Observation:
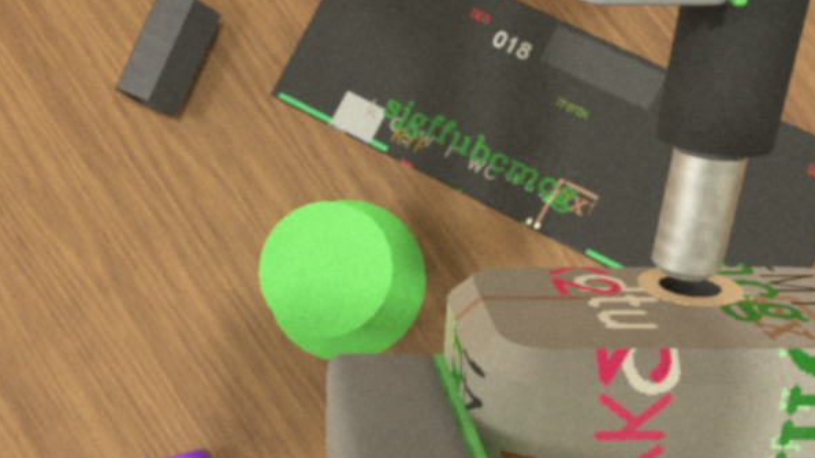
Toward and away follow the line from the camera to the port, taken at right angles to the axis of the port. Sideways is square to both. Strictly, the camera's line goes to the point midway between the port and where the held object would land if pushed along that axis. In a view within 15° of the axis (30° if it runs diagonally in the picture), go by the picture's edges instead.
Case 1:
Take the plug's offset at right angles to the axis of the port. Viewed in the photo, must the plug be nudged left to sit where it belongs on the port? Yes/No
No

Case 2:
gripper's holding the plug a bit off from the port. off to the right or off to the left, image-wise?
to the left

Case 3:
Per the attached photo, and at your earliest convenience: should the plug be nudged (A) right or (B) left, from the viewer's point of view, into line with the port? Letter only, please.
A

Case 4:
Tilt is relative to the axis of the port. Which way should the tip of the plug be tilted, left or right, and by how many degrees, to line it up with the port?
Right, 2.5 degrees

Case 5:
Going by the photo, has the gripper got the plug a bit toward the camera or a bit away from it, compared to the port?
A bit toward the camera, 15 mm.

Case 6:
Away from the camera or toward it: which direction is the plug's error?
Toward the camera.
